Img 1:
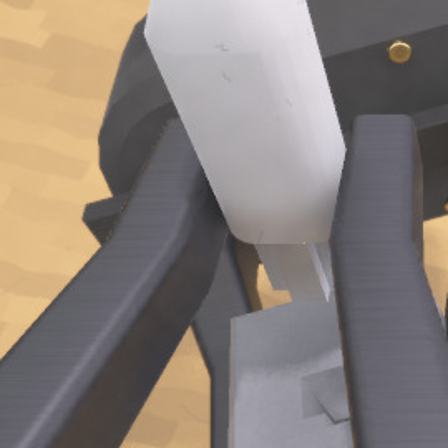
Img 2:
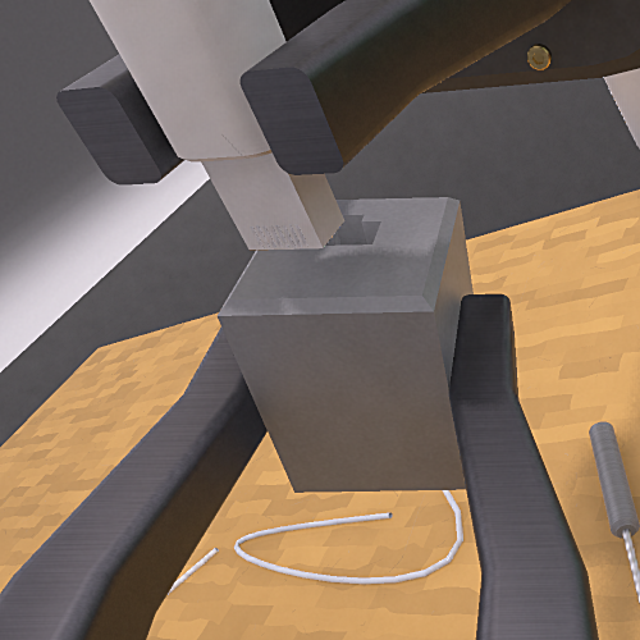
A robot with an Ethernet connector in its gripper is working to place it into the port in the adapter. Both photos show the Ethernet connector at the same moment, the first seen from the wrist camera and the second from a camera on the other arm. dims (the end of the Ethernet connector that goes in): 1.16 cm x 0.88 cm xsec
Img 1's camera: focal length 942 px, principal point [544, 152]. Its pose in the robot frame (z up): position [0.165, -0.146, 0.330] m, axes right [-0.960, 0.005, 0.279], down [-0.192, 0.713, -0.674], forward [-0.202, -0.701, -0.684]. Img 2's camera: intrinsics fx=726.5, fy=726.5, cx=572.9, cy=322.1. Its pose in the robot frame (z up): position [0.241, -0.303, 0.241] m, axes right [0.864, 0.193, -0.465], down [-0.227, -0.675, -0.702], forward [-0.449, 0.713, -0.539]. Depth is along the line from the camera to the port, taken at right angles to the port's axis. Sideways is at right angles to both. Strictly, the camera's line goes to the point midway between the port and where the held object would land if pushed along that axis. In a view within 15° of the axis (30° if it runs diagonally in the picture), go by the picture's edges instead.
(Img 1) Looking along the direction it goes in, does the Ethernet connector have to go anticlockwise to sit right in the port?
Yes
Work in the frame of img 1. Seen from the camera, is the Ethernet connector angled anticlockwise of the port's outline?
No
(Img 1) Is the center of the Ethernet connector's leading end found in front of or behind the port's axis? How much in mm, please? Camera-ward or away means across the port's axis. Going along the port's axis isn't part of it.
behind, 13.2 mm
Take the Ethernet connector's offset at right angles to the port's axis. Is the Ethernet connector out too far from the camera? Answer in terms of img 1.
Yes
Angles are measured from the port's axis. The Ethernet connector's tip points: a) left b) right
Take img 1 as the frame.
a
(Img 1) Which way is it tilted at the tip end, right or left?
left
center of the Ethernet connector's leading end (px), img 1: [317, 272]
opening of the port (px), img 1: [341, 386]
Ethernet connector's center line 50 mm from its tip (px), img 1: [222, 5]
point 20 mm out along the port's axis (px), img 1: [290, 315]
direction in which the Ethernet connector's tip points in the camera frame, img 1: [0.03, 0.68, 0.73]
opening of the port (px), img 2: [340, 233]
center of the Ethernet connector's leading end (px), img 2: [298, 236]
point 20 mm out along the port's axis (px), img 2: [307, 115]
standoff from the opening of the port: 8.8 mm
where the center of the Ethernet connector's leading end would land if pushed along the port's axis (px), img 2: [314, 287]
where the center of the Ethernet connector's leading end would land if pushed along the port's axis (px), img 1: [337, 303]
